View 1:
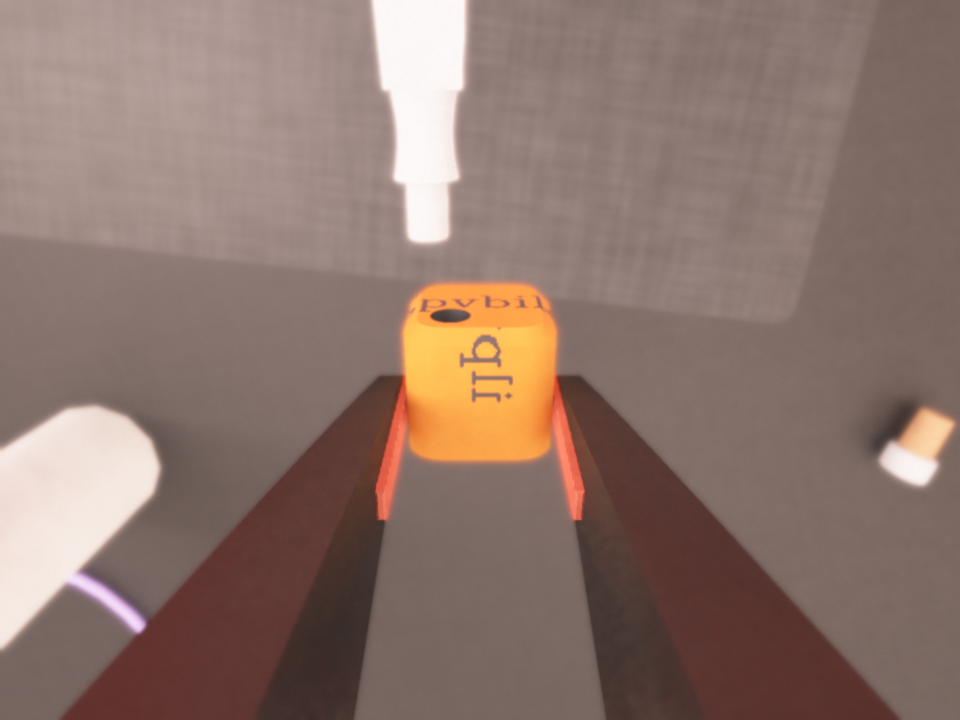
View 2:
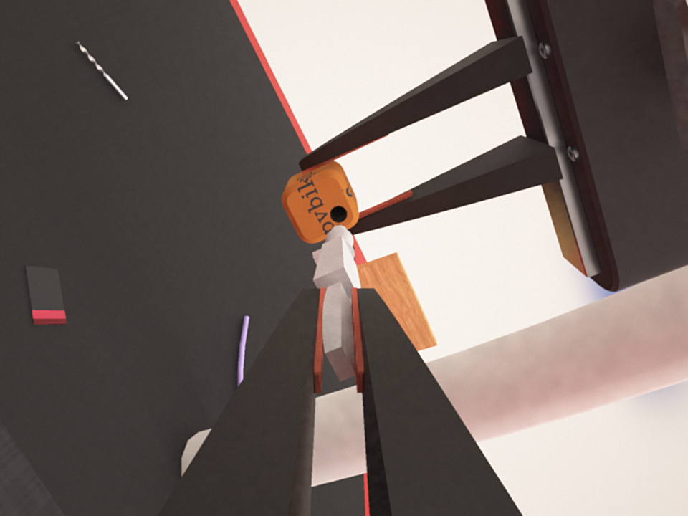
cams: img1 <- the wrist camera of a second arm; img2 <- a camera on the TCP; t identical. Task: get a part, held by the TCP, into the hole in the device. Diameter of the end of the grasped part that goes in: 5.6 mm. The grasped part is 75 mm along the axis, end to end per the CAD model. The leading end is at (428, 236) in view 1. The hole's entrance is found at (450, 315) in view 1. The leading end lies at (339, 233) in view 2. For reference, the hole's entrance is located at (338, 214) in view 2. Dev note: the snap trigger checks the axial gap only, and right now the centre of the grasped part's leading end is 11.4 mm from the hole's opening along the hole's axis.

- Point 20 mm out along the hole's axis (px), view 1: (447, 176)
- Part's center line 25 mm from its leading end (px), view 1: (422, 40)
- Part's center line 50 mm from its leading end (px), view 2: (340, 301)
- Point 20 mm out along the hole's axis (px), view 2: (338, 232)
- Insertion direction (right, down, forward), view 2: [-0.01, -0.36, 0.93]
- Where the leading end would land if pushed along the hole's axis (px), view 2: (339, 222)
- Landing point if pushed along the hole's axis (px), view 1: (431, 312)
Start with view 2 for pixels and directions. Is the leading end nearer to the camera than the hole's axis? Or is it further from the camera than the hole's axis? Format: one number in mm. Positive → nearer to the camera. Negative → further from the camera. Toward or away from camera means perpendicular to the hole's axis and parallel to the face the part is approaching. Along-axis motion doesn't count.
-3
